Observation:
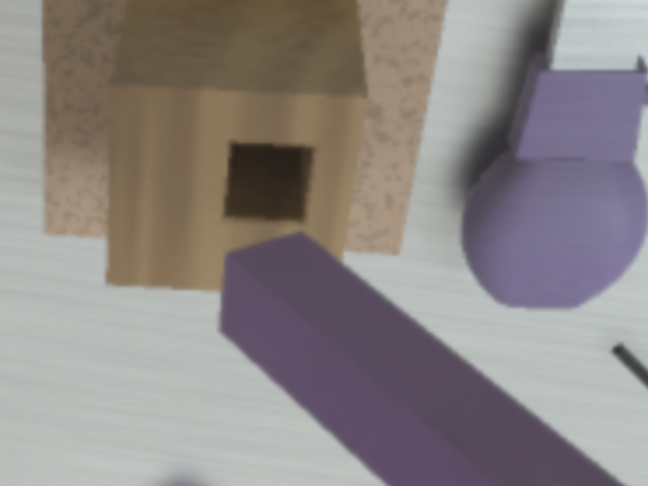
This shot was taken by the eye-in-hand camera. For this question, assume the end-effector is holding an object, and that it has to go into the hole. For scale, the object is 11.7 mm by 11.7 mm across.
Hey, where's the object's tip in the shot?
(259, 280)

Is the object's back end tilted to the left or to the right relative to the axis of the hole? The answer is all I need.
right

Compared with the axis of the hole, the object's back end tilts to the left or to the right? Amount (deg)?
right, 33.8°

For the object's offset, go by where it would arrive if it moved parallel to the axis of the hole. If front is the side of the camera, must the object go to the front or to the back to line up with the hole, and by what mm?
To the back, 2.3 mm.

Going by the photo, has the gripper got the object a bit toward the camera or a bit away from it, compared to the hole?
A bit toward the camera, 2.3 mm.

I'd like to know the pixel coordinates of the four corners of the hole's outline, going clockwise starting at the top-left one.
(229, 143), (313, 147), (303, 223), (223, 218)

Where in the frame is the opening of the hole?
(267, 184)

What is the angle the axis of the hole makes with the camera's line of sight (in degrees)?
27.4°

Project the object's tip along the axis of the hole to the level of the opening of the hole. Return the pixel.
(261, 169)

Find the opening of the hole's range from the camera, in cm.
22.0 cm

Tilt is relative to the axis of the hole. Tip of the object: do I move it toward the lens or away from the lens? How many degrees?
Away from the lens, 3.8°

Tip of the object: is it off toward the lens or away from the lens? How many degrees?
Toward the lens, 3.8°

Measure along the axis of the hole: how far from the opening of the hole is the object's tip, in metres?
0.0311 m
